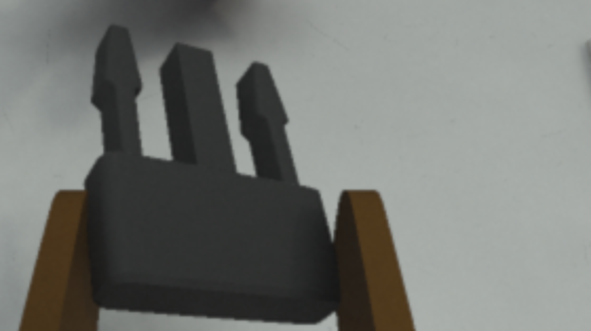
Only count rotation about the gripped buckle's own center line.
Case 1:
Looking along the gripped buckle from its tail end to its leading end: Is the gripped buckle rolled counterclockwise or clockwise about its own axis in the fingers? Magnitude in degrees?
28° clockwise
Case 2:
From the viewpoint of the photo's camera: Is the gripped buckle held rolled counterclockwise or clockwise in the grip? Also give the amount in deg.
28° clockwise
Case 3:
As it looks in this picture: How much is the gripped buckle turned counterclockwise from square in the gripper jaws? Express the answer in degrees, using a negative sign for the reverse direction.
-28
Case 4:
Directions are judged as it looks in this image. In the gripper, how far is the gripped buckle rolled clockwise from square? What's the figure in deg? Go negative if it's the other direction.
28
